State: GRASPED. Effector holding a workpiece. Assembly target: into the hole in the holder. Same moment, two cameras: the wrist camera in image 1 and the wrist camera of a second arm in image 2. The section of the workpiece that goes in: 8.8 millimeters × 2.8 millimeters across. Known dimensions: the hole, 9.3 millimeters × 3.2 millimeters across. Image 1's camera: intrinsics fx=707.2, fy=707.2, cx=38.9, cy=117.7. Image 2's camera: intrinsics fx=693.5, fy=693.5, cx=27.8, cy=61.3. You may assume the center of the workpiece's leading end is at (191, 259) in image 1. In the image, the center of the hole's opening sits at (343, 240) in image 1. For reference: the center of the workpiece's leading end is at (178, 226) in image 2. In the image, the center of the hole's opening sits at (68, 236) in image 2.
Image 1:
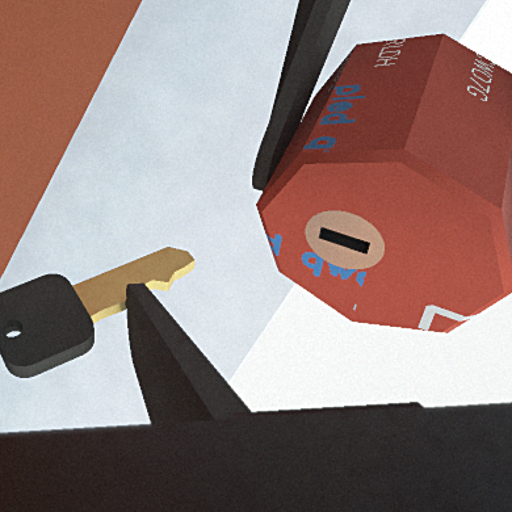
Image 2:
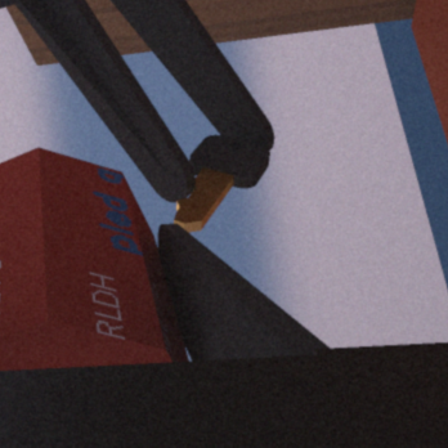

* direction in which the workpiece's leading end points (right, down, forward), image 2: [-0.56, 0.34, -0.75]
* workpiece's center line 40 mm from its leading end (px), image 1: (15, 332)
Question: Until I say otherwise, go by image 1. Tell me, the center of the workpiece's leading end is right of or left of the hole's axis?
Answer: left
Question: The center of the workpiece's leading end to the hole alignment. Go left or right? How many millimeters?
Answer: right, 24.6 mm
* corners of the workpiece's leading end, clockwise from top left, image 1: (188, 251), (194, 259), (194, 268), (187, 260)
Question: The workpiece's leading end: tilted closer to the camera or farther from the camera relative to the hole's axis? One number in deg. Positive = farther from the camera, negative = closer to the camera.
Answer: -10
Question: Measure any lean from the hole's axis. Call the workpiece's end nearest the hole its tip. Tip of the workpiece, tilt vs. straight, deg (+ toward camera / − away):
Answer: 10°
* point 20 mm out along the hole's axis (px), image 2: (63, 182)
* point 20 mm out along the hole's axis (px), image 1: (316, 311)
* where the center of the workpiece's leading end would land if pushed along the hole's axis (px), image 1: (211, 225)
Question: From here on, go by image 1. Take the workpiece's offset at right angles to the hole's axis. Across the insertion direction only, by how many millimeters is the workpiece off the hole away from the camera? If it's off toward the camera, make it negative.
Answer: +13.2 mm
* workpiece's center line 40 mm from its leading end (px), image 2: (235, 152)
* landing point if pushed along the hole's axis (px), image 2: (190, 260)
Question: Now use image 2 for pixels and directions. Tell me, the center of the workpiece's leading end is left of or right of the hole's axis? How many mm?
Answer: right, 24.6 mm
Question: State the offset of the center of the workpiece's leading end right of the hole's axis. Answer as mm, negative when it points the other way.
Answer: 24.6
